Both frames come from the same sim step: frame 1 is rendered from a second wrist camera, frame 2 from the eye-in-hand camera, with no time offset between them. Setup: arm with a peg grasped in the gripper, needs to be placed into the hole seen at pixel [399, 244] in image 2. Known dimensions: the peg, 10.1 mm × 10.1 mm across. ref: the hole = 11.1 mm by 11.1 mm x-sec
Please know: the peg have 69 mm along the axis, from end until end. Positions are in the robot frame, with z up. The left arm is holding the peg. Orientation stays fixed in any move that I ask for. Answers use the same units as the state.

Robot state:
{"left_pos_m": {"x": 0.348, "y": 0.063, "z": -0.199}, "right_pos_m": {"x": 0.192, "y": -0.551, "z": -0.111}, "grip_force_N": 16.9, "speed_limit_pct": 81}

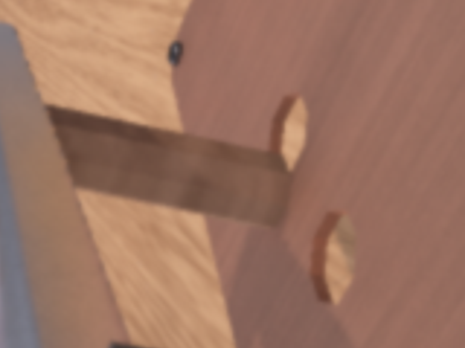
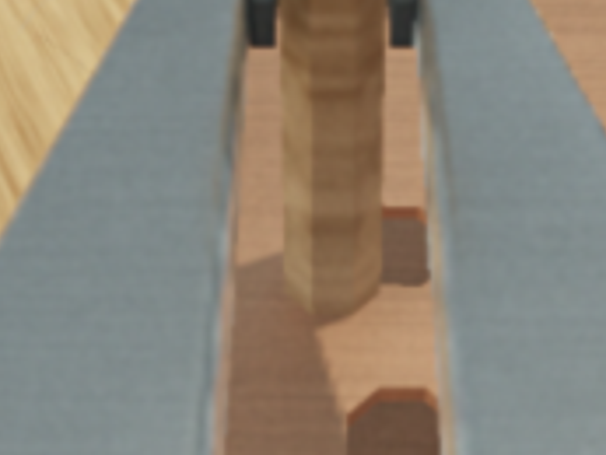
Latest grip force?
16.9 N

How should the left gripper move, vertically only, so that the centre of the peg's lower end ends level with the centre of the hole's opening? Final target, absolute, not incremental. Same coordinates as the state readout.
{"x": 0.348, "y": 0.063, "z": -0.199}
